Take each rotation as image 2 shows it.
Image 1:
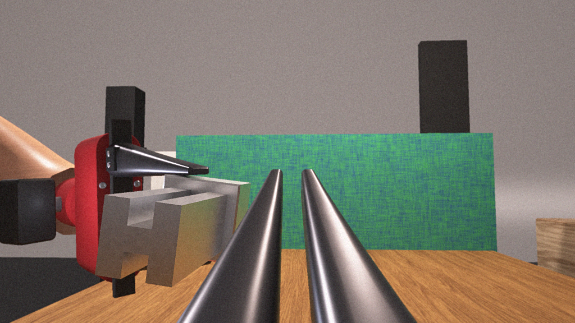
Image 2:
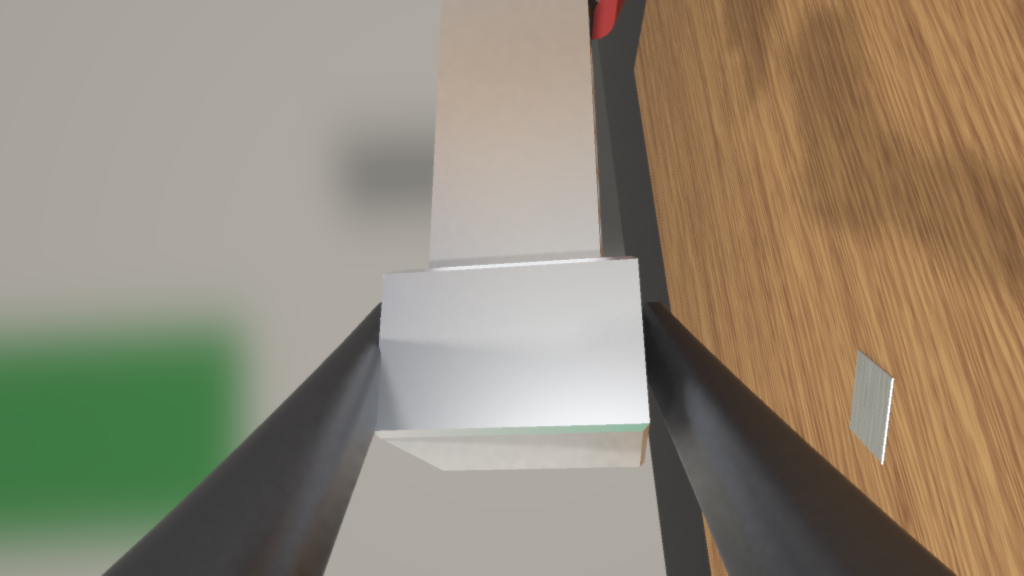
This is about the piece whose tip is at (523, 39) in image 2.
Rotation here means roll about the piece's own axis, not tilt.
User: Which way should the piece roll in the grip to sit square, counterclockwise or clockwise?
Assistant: Clockwise
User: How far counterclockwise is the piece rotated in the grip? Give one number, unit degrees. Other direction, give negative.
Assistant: 9
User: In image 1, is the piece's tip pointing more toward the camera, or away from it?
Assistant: Toward
